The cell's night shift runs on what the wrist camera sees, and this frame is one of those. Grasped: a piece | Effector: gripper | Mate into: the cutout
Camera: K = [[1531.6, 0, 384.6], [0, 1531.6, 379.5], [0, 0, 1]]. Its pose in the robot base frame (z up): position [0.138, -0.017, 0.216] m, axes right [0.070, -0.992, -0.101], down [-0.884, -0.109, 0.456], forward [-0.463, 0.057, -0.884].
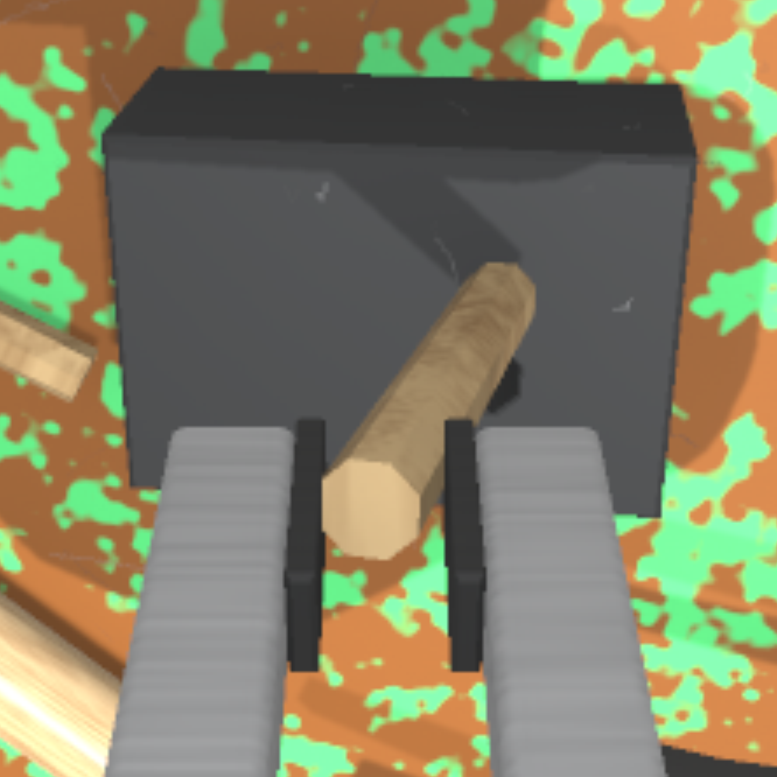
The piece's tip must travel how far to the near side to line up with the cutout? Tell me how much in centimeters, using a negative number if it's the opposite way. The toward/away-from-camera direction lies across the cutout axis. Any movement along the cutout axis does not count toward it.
-1.4
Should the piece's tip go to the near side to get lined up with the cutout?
no
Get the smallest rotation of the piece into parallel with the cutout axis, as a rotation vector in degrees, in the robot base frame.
[8, -8, 0]
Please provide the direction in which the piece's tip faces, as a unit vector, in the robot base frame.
[-0.14, -0.14, -0.98]
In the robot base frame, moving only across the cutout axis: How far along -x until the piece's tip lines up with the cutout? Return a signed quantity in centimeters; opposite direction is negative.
1.4
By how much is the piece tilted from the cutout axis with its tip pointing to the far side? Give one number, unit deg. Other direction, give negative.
8
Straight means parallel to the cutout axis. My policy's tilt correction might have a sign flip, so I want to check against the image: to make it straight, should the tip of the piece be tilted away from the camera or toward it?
The tip should be tilted toward the camera.
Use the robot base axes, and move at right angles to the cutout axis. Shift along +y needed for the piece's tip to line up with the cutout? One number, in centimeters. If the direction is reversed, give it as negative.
0.1
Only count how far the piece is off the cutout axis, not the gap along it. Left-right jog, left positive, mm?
1 mm
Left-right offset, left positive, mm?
-1 mm
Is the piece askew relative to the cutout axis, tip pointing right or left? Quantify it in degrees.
right, 8 deg
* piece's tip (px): [500, 297]
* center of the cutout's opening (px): [480, 379]
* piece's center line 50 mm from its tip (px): [401, 455]
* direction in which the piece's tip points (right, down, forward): [0.23, -0.31, 0.92]
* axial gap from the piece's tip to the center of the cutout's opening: 0.6 cm
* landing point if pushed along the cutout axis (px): [501, 277]
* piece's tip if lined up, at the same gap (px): [478, 401]
